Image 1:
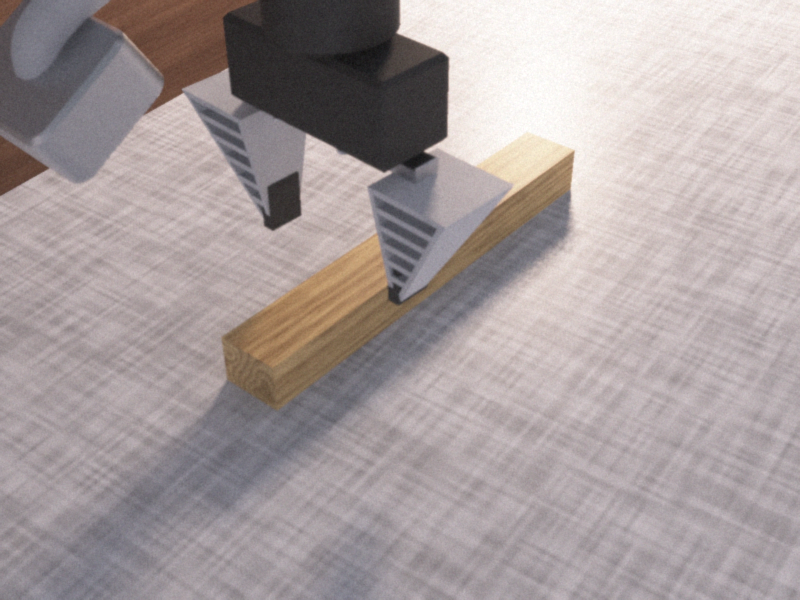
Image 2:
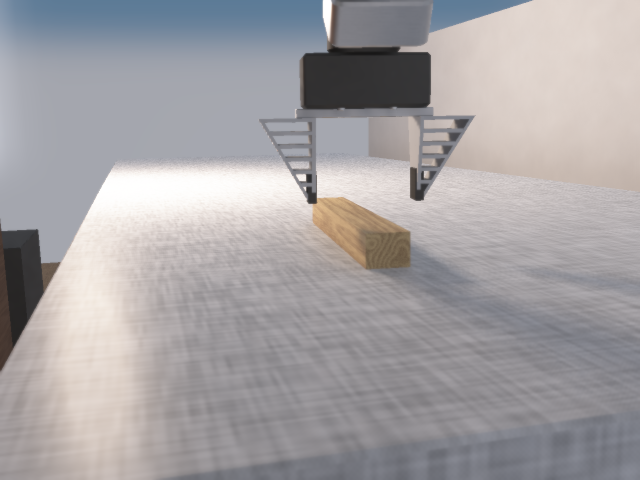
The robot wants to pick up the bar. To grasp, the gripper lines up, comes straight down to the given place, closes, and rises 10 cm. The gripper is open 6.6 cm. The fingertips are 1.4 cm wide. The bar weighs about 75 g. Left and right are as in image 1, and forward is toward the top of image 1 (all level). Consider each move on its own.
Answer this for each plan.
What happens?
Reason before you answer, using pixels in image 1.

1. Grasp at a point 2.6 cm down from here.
Open fingertips: (292, 273) and (402, 342)
Their height above the table: 0.9 cm
Way in: clear.
The fingers overlap it by 1.3 cm from their tips.
Width at the pads: 2.8 cm
Once gripped, the pads press on it head-on.
Weight: about 75 g
Center of mass: (417, 253), 4.6 cm horizontally from the middle of where it's gripped
The pads can hold that.
Answer: It's held firmly, and lifts cleanly.

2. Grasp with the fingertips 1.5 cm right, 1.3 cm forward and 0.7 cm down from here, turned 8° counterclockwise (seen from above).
Open fingertips: (319, 225) and (446, 279)
Their height above the table: 2.8 cm
Way in: clear.
Between the pads: nothing. They close 0.6 cm short of it.
Answer: The fingers miss it, and close on air.

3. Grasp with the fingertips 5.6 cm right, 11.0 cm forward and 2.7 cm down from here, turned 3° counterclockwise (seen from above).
Open fingertips: (416, 145) and (522, 191)
Their height above the table: 0.8 cm
Way in: a finger hits the bar at (523, 177).
Answer: A finger hits the bar on the way in.

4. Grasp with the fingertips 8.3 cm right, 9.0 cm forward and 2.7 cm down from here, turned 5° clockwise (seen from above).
Open fingertips: (477, 162) and (577, 218)
Their height above the table: 0.8 cm
Way in: clear.
The fingers overlap it by 1.4 cm from their tips.
Width at the pads: 2.9 cm
Once gripped, the pads press on it about 5° from head-on.
Weight: about 75 g
Center of mass: (417, 253), 7.7 cm horizontally from the middle of where it's gripped
The pads can hold that.
Answer: It's held firmly, and lifts cleanly.

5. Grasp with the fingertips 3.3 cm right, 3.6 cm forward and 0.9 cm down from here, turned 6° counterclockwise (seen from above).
Open fingertips: (363, 198) and (487, 250)
Their height above the table: 2.6 cm
Way in: clear.
Between the pads: nothing. They close 0.4 cm short of it.
Answer: The fingers miss it, and close on air.
